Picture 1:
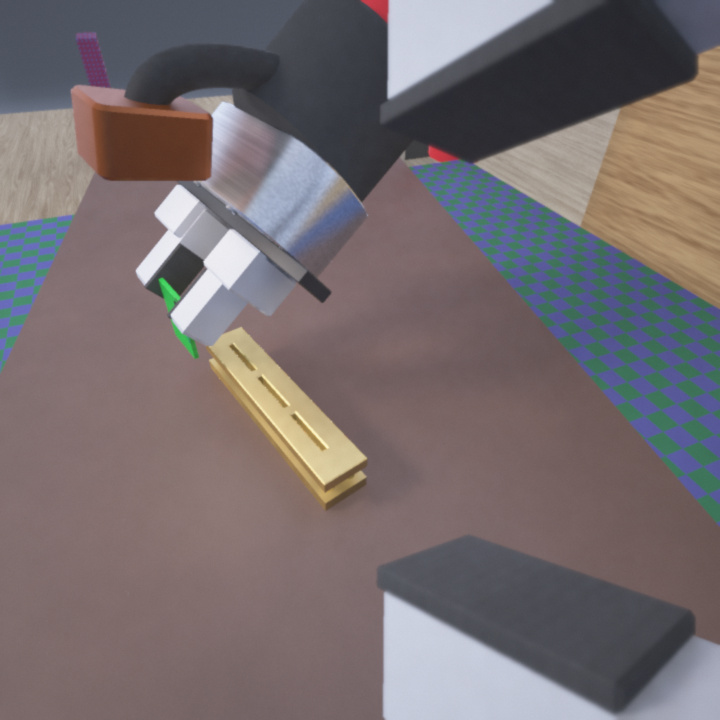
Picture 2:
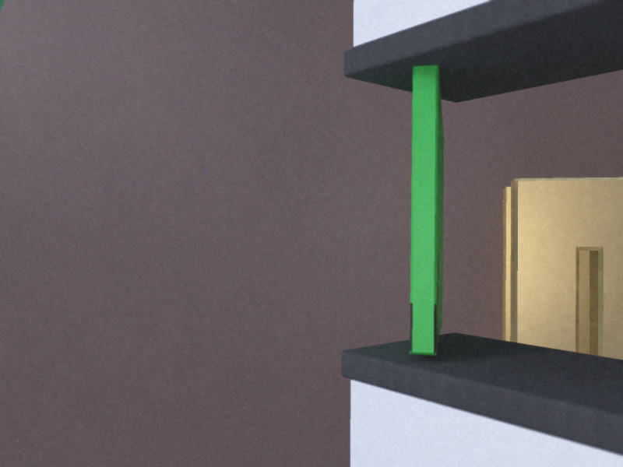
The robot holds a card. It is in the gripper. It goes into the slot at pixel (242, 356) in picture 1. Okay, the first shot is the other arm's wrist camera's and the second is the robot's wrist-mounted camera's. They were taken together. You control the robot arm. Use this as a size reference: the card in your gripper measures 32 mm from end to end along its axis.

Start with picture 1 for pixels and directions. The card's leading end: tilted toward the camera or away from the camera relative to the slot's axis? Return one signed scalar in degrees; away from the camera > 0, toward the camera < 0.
-1
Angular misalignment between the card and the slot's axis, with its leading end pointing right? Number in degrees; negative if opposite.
1
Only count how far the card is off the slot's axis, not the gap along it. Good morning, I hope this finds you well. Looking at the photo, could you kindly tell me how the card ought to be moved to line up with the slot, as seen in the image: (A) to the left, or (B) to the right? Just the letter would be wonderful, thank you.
B
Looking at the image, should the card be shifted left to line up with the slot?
No
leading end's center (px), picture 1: (187,346)
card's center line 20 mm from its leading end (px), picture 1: (177,311)
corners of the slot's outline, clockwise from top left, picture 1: (228,344), (232,343), (256,368), (251,370)
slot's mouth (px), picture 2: (589,339)
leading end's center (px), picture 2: (435,228)
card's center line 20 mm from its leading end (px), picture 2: (429,218)
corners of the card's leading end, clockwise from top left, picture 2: (428,140), (444,139), (442,319), (426,318)
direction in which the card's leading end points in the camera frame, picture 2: [0.23, 0.05, 0.97]
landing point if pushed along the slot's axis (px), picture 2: (436,230)
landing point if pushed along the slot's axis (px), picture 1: (190,356)
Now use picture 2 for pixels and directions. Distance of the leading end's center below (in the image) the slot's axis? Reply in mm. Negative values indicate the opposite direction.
-15
